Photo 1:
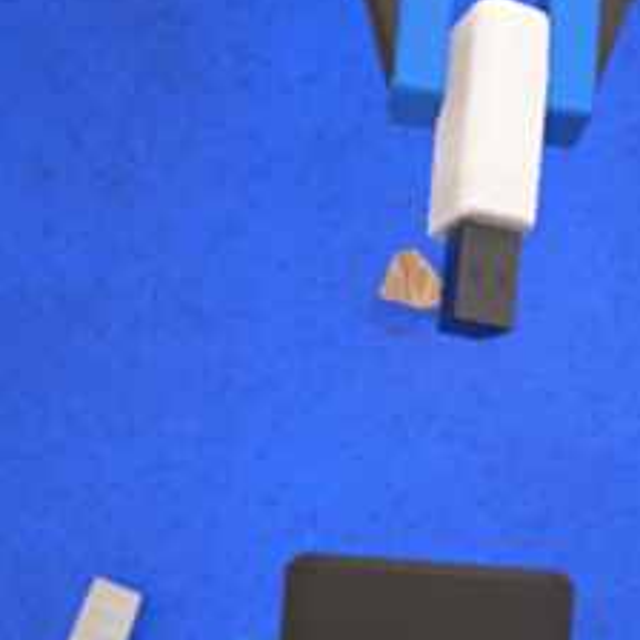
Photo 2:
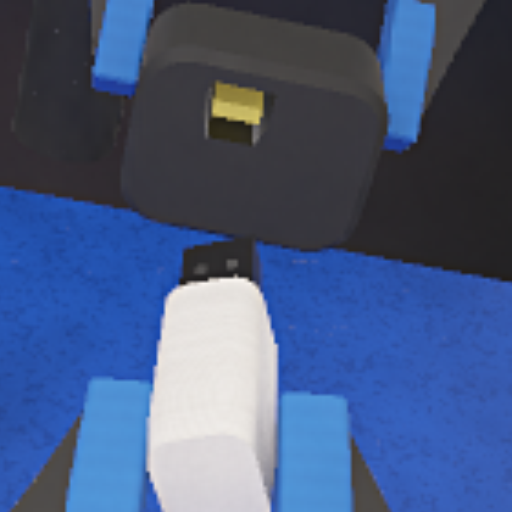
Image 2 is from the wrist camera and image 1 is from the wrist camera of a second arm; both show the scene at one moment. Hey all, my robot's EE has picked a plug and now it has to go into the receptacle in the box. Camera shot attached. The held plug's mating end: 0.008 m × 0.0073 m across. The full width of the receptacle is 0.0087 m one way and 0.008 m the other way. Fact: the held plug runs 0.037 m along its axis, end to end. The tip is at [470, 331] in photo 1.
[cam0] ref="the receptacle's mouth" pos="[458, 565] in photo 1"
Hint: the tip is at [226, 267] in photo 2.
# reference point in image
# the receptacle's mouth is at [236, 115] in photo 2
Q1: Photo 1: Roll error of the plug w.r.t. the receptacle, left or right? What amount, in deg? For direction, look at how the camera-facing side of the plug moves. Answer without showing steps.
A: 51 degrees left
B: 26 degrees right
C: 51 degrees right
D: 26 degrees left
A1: B

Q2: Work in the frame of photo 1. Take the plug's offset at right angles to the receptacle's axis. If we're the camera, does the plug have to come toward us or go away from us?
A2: toward us

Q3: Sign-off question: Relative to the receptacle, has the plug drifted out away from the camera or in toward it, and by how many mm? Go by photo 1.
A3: Out away from the camera, 4.6 mm

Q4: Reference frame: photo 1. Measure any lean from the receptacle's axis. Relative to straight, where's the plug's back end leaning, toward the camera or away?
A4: It's leaning toward the camera.
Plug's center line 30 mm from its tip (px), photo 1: [492, 86]
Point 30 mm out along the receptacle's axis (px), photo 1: [477, 310]
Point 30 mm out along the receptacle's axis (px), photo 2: [230, 238]
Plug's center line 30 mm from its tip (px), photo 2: [213, 437]
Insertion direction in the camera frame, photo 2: [0.06, -0.58, 0.82]
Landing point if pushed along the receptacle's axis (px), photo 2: [232, 146]
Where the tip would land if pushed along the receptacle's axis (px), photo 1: [453, 566]

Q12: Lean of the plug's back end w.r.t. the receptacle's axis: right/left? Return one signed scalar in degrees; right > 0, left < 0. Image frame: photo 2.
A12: -1
